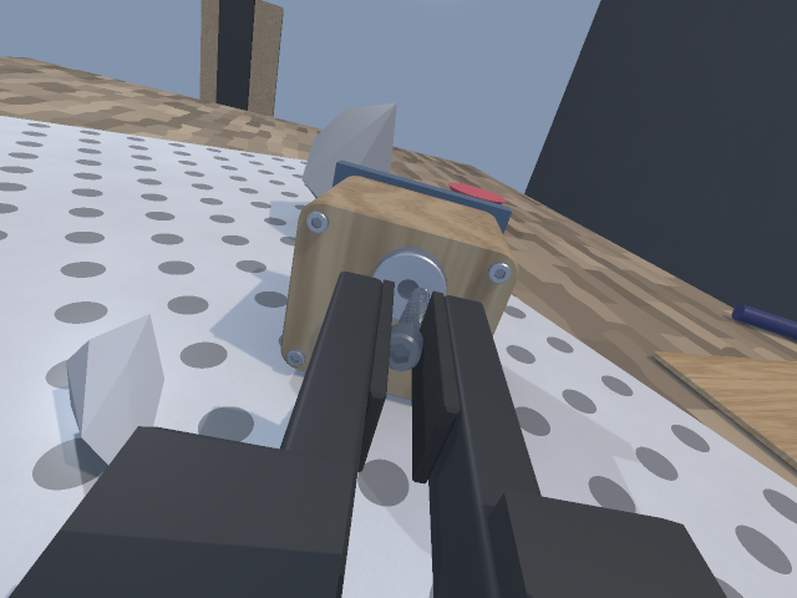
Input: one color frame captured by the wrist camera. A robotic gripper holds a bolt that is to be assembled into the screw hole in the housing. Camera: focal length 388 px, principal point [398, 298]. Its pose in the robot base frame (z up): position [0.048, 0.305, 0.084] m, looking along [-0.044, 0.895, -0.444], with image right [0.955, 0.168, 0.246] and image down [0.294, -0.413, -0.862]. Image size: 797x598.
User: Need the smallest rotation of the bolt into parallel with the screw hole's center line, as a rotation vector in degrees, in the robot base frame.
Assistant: [4, 0, 6]

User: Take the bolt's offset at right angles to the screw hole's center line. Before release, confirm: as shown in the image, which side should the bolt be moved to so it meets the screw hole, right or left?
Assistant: Left

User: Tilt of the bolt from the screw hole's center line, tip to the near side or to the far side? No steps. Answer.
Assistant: Far side

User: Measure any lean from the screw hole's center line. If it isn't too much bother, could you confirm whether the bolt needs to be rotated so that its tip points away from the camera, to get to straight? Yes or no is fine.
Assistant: No

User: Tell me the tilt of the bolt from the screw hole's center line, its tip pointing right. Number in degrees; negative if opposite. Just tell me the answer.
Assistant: 5

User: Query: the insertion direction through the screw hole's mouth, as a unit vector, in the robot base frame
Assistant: [-0.07, 1.00, 0.00]

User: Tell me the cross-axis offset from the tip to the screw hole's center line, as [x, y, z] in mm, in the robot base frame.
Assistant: [-3.4, -0.2, 0.1]
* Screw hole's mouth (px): [408, 289]
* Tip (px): [420, 296]
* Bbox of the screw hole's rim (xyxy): [397, 279, 419, 299]
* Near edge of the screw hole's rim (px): [409, 279]
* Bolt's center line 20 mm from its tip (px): [408, 328]
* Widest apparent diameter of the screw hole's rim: 22 px
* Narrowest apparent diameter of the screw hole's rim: 20 px
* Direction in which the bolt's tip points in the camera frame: [0.18, -0.34, 0.92]
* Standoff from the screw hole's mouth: 1.8 mm
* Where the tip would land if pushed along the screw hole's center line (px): [421, 293]
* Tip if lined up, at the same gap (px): [407, 292]
